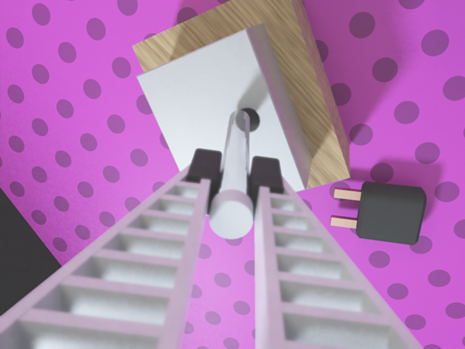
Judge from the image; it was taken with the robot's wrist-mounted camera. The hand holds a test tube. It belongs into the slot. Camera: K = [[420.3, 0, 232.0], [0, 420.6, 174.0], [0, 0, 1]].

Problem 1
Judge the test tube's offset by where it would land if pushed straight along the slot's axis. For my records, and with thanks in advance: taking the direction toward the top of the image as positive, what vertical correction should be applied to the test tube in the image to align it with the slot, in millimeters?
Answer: -0.9 mm
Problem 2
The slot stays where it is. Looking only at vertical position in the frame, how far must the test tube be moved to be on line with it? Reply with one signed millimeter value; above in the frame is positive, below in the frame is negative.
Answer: -0.9 mm
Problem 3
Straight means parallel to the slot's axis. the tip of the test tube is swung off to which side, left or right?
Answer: left
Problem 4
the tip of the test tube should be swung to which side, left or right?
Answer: right
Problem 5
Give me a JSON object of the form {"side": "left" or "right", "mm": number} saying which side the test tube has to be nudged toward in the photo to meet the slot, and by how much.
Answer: {"side": "right", "mm": 3.2}
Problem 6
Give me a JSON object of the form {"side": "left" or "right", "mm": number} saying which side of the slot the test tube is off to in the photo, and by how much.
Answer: {"side": "left", "mm": 3.2}
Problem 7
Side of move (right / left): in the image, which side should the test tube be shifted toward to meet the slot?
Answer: Right
